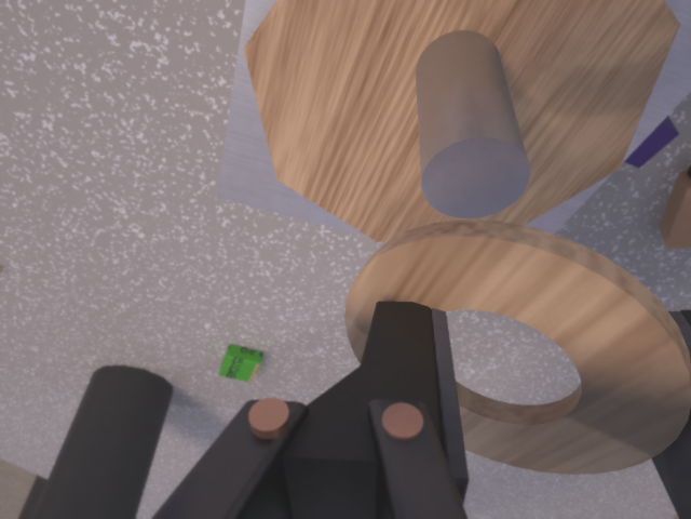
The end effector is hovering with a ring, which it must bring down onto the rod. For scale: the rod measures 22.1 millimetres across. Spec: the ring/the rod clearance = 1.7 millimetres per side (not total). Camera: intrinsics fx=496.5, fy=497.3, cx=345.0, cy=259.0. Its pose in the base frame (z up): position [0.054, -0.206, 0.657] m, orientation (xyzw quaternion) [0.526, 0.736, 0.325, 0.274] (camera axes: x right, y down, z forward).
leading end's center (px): (497, 352)
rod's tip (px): (474, 181)
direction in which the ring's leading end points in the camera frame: [0.45, -0.61, 0.66]
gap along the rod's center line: 3.92 cm
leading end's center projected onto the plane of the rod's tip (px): (473, 187)

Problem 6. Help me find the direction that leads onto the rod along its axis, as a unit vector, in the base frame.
[0.00, 0.00, -1.00]

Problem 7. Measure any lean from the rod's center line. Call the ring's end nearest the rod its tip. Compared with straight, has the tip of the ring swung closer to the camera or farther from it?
farther

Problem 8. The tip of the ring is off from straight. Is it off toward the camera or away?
away

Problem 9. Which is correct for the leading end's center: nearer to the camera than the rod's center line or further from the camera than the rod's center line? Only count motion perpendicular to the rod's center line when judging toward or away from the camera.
further

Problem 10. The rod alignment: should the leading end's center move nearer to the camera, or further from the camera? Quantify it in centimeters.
0.17 cm nearer

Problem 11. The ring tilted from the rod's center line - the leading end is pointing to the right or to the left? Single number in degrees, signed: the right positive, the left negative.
+20

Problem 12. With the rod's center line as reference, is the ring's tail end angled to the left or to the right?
left

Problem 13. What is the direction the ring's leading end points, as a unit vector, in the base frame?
[0.00, 0.41, -0.91]

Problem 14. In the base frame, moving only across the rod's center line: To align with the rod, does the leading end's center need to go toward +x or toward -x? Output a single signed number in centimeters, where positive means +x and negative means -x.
-0.17

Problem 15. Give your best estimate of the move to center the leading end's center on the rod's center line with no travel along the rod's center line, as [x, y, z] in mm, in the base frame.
[-1.7, -0.6, 0.0]

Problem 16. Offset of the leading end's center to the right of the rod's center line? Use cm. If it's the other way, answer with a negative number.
-0.05
